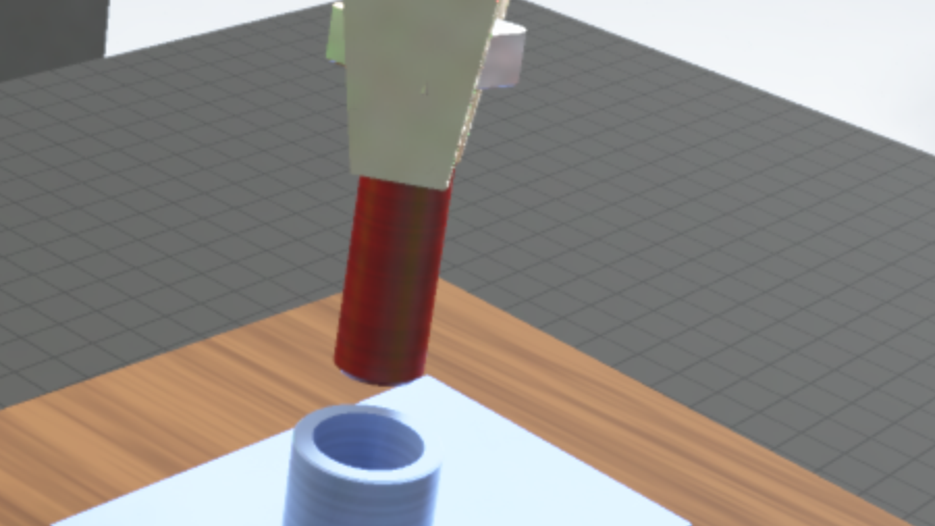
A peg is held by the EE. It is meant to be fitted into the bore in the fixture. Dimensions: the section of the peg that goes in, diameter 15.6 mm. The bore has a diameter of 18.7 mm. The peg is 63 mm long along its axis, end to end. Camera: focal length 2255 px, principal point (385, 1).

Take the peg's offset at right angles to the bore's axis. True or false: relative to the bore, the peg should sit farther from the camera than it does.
False
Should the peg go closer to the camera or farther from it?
Closer
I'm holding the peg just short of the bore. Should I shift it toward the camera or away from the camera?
I should shift it toward the camera.
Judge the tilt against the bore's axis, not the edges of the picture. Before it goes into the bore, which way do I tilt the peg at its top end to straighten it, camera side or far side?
Camera side
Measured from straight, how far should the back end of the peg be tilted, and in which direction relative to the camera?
7°, toward the camera
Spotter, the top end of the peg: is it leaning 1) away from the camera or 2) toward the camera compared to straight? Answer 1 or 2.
1
